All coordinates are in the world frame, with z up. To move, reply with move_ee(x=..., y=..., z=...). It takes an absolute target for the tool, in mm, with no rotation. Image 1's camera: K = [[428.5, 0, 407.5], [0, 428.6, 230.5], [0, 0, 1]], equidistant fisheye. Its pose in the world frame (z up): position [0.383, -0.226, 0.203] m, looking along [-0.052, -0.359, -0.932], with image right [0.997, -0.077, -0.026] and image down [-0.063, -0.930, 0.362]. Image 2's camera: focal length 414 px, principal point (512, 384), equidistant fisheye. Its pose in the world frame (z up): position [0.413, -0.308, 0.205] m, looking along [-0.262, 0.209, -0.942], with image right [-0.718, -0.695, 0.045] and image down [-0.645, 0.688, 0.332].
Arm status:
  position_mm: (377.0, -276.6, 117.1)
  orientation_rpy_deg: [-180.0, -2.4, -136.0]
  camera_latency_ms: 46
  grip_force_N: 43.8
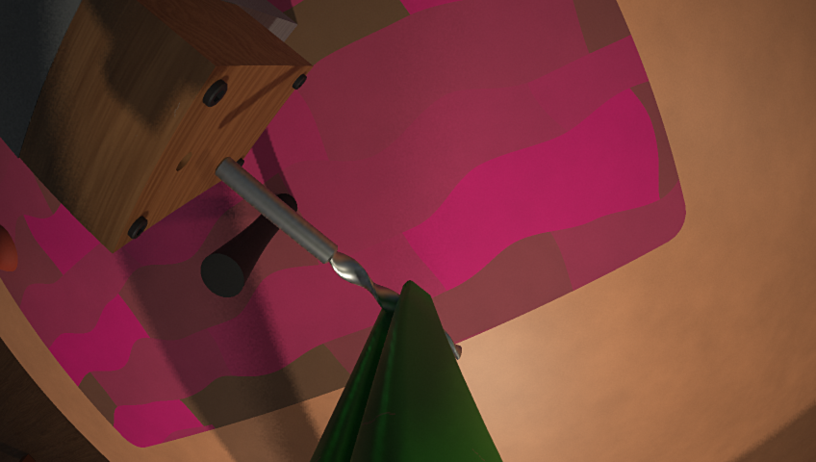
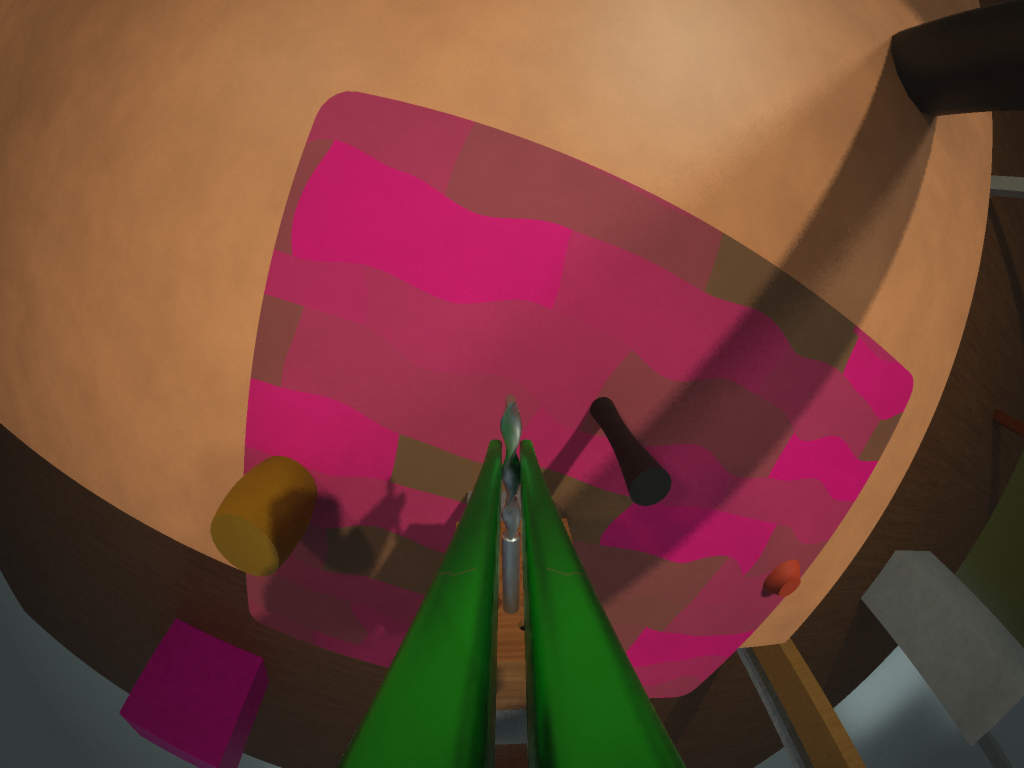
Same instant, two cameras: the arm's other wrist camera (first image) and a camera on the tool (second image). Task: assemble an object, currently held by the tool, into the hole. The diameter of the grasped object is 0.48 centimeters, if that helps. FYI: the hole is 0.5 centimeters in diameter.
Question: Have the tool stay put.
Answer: move_ee(x=377.0, y=-276.6, z=117.1)
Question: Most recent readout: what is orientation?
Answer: [-180.0, -2.4, -136.0]
